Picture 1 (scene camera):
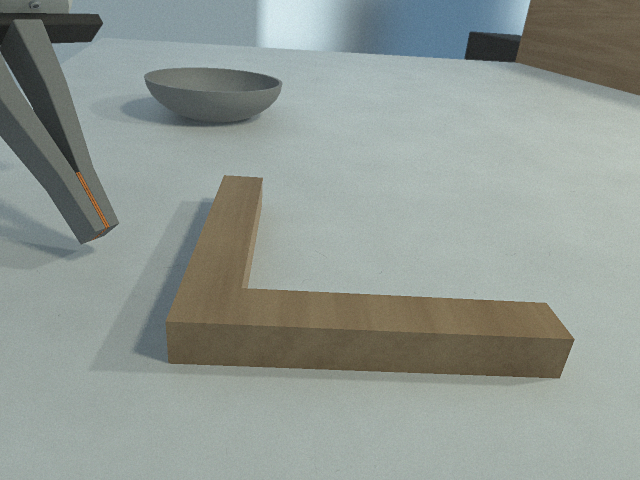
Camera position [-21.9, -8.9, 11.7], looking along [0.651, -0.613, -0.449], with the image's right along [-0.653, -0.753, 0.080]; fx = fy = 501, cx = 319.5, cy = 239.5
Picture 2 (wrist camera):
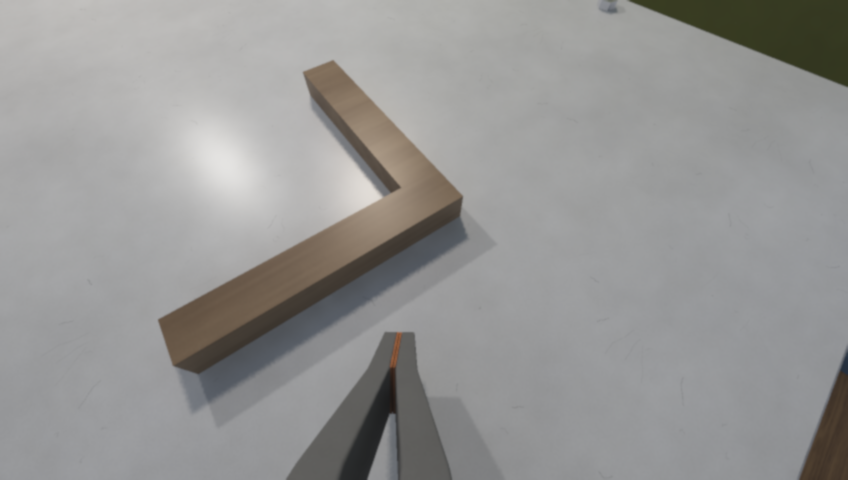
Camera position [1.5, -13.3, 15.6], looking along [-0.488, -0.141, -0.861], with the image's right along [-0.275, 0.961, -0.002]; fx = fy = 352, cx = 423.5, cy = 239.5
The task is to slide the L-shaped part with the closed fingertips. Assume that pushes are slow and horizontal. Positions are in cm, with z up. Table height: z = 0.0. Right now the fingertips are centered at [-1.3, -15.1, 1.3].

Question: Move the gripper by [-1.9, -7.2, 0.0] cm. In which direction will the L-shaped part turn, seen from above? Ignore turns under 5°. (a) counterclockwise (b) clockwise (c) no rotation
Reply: b
